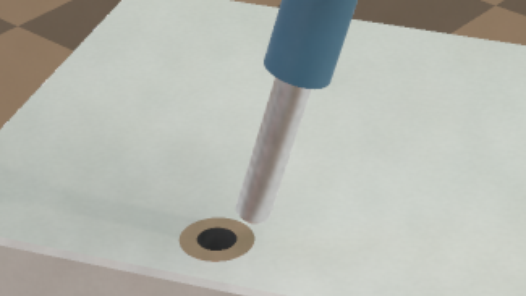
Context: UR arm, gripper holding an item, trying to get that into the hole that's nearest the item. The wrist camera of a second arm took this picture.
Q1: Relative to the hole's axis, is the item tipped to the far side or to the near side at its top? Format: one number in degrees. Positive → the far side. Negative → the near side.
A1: 2

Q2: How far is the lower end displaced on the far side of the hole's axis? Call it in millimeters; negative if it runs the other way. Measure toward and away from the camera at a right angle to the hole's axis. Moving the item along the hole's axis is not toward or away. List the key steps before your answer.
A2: Lower end at (251, 216), hole at (216, 239)
Gap along the axis ≈ 3.2 mm
Pushed straight in, it lands at (251, 240)
Its miss has a component of 2.4 px to the near side
Scale that way ≈ 5.15 px/mm
Offset = 2.4 / 5.15 = 0.5 mm
Answer: -0.5

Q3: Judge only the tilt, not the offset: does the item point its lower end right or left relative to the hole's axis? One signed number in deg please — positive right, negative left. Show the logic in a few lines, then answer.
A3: Lower end at (251, 216)
20 mm back along its center line: (302, 53)
If it were straight, that would be at (246, 51)
The difference has a component of 56.1 px right
At about 9.85 px/mm, that's 56.1 / 9.85 = 5.7 mm
Its top leans asin(5.7 / 20) = 17° that way, so its lower end points left
Answer: -17

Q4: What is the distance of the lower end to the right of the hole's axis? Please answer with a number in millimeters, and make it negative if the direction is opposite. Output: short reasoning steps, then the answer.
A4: Lower end at (251, 216), hole at (216, 239)
Gap along the axis ≈ 3.2 mm
Pushed straight in, it lands at (251, 240)
Its miss has a component of 34.7 px right
Scale that way ≈ 8.89 px/mm
Offset = 34.7 / 8.89 = 3.9 mm
Answer: 3.9

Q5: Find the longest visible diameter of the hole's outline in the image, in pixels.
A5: 40

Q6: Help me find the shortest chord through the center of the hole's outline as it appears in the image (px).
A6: 23

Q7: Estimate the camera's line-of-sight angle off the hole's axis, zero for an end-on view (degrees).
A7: 55
